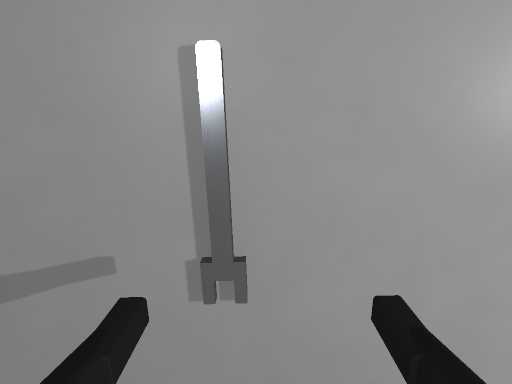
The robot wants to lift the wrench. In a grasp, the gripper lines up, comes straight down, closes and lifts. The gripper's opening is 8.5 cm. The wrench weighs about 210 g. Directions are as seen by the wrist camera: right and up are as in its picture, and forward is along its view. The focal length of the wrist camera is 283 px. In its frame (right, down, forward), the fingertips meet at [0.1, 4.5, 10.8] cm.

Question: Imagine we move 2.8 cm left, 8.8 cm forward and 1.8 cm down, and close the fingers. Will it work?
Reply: No

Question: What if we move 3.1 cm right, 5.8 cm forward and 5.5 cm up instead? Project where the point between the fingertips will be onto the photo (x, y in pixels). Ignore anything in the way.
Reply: [311, 174]

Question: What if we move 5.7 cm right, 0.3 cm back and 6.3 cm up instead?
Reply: [412, 141]

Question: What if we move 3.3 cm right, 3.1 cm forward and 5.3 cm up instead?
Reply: [327, 175]

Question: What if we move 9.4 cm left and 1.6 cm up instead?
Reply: [12, 266]

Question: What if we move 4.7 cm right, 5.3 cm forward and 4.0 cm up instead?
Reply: [341, 199]

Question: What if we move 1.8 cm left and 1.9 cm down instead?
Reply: [213, 358]

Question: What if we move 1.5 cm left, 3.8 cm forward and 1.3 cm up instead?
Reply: [230, 253]
